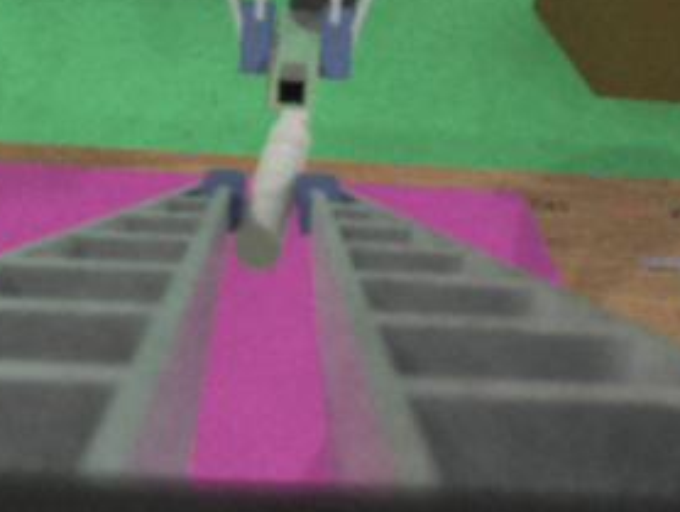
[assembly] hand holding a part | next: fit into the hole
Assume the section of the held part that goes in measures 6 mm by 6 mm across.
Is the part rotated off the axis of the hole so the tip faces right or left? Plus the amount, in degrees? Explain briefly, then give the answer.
Tip at (296, 118)
30 mm back along its center line: (274, 189)
If it were straight, that would be at (285, 195)
The difference has a component of 11.8 px left
At about 4.93 px/mm, that's 11.8 / 4.93 = 2.4 mm
Its tail end leans asin(2.4 / 30) = 5° that way, so its tip points right
Answer: 5° right
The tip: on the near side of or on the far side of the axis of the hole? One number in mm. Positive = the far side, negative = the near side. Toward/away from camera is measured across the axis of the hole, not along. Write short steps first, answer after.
Tip at (296, 118), hole at (291, 92)
Gap along the axis ≈ 11.3 mm
Pushed straight in, it lands at (299, 95)
Its miss has a component of 1.9 px to the far side
Scale that way ≈ 3.5 px/mm
Offset = 1.9 / 3.5 = 0.5 mm
Answer: 0.5
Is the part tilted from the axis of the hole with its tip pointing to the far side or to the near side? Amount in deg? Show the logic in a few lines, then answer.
If it were straight, the part would be seen about 31° from end-on
It's seen about 30° from end-on
Its tail end leans 31 - 30 = 1° to the near side, so its tip points to the far side
Answer: 1° to the far side
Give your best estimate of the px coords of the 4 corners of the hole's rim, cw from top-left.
(277, 79), (305, 81), (303, 105), (276, 103)
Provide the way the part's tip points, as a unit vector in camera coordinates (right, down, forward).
[0.17, -0.50, 0.85]
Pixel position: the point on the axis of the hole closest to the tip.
(287, 115)
